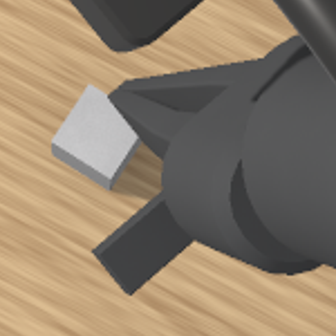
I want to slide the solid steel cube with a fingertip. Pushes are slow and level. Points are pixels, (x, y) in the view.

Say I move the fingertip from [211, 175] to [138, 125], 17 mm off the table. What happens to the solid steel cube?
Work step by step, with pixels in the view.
In the view, it goes mostly left.
The center of mass is at [99, 138].
The push's line passes above the center of mass.
Pushing left, above the center of mass, turns it counterclockwise.
Answer: It slides, and turns counterclockwise by about 30° (seen from above).
